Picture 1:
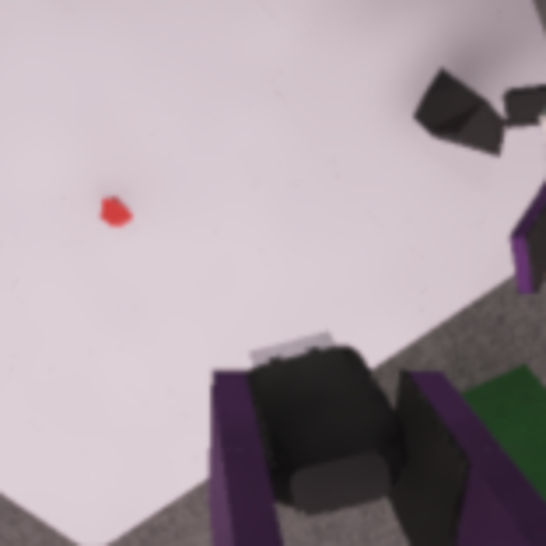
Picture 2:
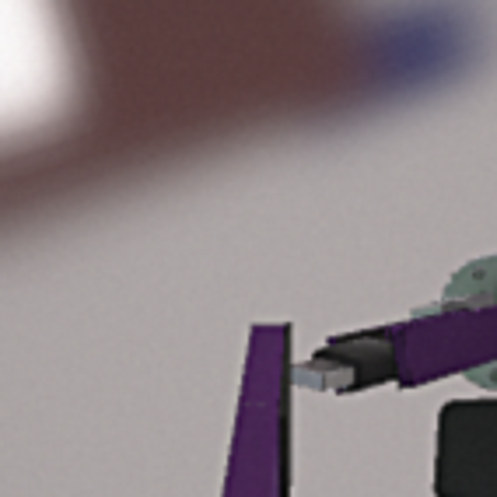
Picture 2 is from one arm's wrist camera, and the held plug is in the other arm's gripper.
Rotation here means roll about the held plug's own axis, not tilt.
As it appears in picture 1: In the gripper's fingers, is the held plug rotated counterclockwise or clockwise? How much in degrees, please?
counterclockwise, 15.7°
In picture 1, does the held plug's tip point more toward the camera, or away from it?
away
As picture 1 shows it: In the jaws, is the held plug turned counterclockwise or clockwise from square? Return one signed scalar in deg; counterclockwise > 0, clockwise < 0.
15.7
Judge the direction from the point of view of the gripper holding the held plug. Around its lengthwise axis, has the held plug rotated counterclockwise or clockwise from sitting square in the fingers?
counterclockwise
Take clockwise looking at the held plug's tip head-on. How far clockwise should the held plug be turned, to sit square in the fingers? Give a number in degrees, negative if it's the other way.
-15.7
